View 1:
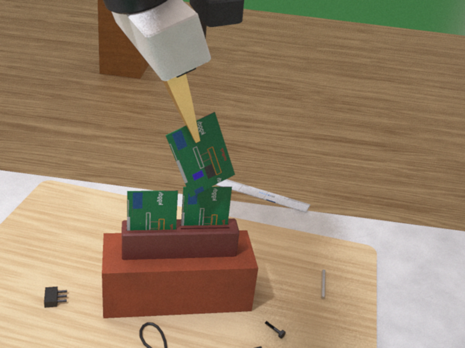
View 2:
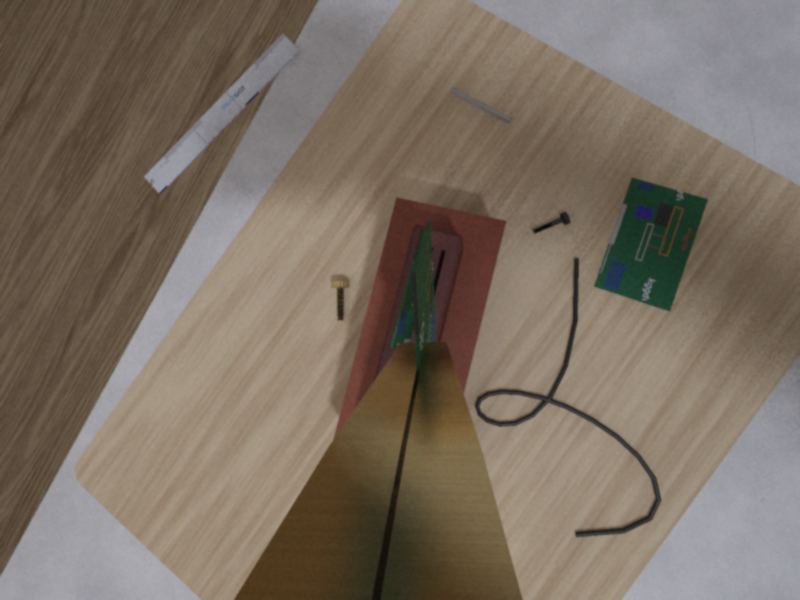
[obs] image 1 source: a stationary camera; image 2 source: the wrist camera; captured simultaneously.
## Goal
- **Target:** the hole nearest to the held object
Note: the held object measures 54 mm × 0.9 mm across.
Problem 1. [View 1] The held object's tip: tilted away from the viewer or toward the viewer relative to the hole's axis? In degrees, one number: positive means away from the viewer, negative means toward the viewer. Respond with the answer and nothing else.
11
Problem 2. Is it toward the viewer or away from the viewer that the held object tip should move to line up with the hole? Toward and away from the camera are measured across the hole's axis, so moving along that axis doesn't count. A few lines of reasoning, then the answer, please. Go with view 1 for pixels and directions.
Tip at [213, 185], hole at [205, 228]
Gap along the axis ≈ 60.2 mm
Pushed straight in, it lands at [208, 230]
Its miss has a component of 2.0 px toward the viewer
Scale that way ≈ 0.54 px/mm
Offset = 2.0 / 0.54 = 3.7 mm
Final answer: away
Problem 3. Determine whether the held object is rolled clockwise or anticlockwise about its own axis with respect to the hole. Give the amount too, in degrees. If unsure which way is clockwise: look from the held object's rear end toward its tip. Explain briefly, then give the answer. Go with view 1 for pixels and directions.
Across its tip, its midline runs from [191, 196] to [234, 175]
Matched to the hole, that would run from [190, 192] to [235, 179]
So it's rolled about 15° anticlockwise
Final answer: anticlockwise, 15 deg
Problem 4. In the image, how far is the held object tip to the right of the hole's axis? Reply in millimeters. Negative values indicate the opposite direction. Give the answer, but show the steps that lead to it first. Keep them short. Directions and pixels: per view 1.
Tip at [213, 185], hole at [205, 228]
Gap along the axis ≈ 60.2 mm
Pushed straight in, it lands at [208, 230]
Its miss has a component of 3.8 px to the right
Scale that way ≈ 0.89 px/mm
Offset = 3.8 / 0.89 = 4.3 mm
Final answer: 4.3
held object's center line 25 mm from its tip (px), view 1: [206, 168]
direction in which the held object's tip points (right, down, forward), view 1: [0.24, 0.72, 0.65]
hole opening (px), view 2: [431, 299]
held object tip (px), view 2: [432, 283]
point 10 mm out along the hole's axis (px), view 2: [429, 298]
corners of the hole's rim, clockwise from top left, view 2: [441, 249], [445, 250], [420, 349], [416, 348]
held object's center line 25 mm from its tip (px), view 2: [430, 302]
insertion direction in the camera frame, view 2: [0.15, 0.09, 0.98]
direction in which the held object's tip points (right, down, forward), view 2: [0.11, -0.28, 0.95]
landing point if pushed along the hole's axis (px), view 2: [440, 294]
